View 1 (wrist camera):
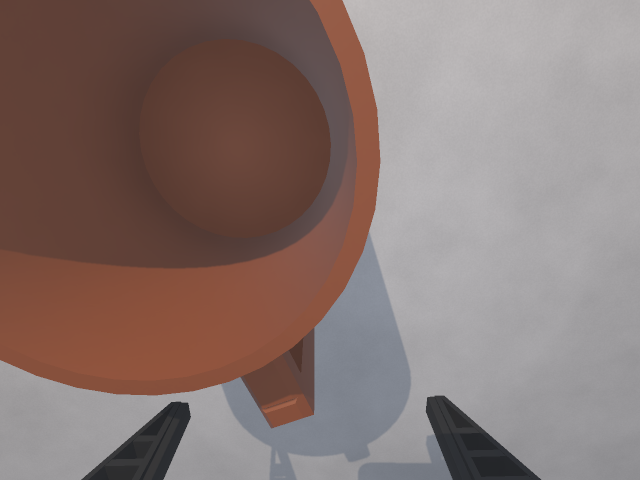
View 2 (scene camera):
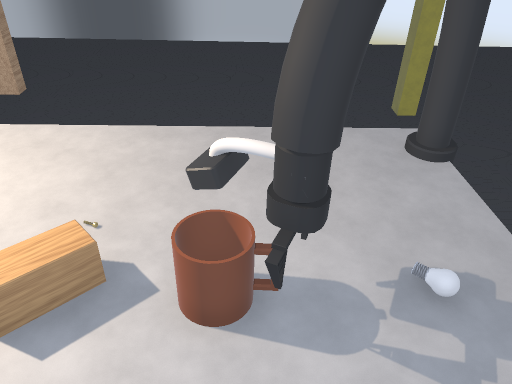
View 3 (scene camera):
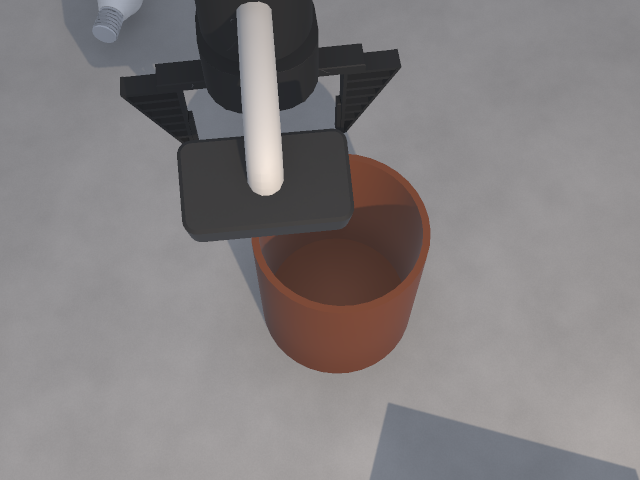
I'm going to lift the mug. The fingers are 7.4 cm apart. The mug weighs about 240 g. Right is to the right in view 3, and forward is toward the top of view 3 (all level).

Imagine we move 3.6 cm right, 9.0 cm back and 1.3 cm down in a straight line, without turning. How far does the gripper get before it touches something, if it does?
About 3.7 cm
